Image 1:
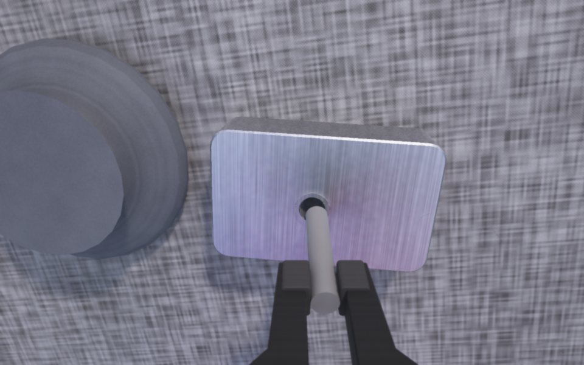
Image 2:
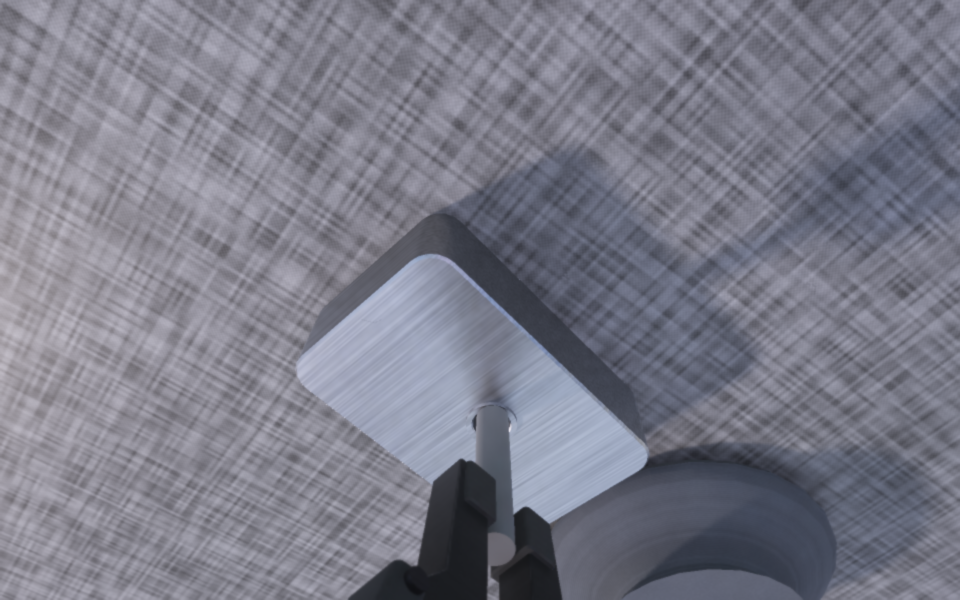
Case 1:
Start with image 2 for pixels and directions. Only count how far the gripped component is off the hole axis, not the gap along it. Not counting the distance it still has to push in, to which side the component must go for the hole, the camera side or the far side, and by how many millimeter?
To the far side, 3 mm.

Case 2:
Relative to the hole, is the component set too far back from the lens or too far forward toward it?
Too far forward toward the lens, 3 mm.

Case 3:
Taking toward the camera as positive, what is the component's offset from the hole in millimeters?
3 mm

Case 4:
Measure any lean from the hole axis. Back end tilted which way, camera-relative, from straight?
Toward the camera.

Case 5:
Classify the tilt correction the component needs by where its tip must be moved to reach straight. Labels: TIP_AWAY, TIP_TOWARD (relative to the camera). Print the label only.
TIP_TOWARD
